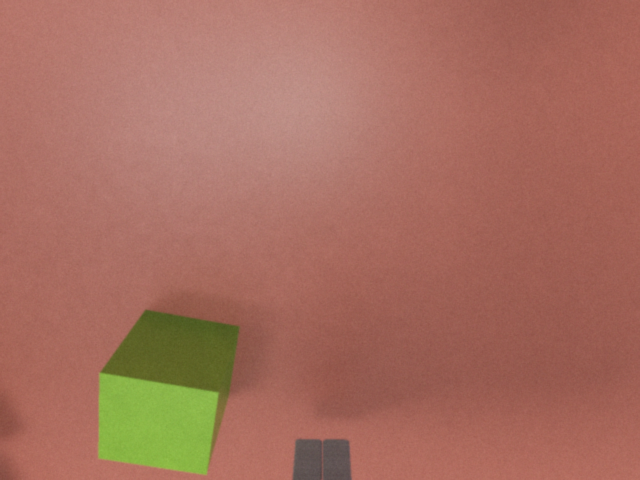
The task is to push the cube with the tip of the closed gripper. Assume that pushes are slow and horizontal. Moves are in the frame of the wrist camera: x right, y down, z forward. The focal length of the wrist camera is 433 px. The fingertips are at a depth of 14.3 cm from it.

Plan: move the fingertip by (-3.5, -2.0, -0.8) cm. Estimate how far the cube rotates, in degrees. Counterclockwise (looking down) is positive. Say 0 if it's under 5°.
0

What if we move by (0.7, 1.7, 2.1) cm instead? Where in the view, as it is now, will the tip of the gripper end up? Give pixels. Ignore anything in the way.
(340, 465)

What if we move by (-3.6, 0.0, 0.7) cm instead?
(218, 437)

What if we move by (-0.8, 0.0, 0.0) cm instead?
(297, 447)
